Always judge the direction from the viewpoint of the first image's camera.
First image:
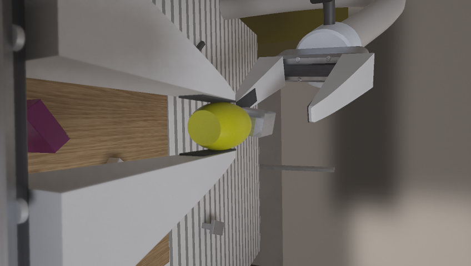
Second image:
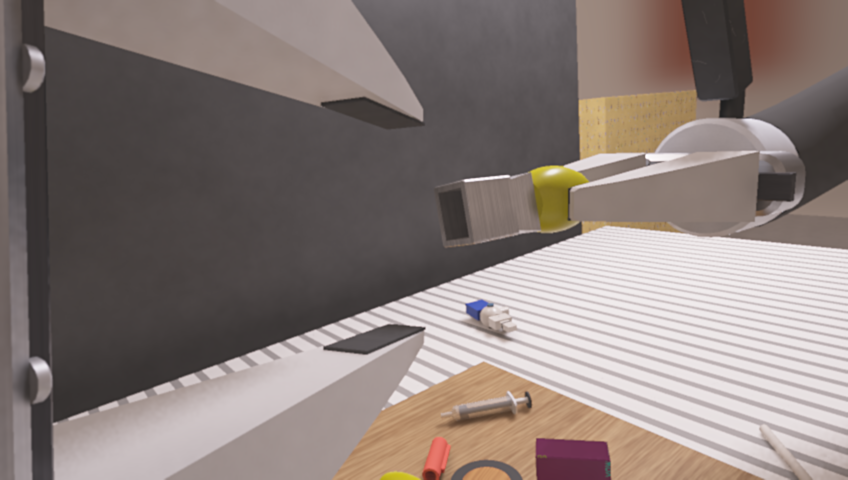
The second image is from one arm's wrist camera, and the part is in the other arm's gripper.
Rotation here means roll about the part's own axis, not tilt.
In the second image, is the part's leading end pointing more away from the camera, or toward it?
Toward
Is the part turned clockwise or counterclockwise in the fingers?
Clockwise
